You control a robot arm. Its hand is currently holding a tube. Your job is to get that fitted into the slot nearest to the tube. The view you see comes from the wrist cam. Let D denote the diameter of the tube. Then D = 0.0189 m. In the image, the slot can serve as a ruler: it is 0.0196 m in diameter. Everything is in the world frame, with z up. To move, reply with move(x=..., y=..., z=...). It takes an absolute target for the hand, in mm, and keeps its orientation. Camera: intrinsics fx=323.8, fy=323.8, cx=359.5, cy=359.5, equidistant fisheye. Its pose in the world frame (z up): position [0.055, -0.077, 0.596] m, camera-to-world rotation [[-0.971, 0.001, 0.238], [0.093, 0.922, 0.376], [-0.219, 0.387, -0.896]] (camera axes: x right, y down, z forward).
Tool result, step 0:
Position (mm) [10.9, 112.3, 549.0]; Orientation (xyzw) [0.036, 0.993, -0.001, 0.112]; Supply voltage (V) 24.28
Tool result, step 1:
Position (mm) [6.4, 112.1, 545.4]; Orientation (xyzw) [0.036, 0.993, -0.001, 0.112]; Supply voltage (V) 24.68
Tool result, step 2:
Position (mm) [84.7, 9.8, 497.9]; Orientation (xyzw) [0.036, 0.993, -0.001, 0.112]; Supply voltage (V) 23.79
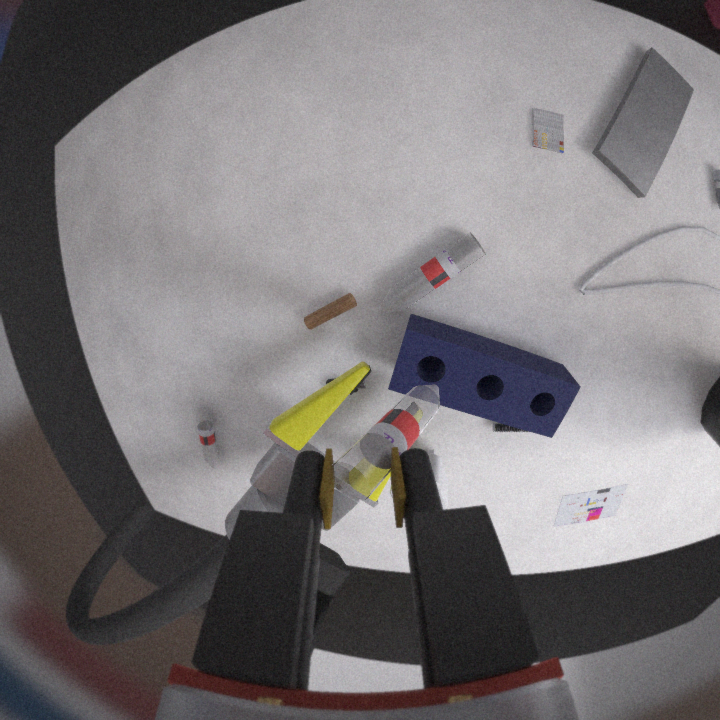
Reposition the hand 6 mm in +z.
move(x=84.7, y=9.8, z=503.9)

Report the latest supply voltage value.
23.79 V

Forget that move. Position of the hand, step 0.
[10.9, 112.3, 549.0]
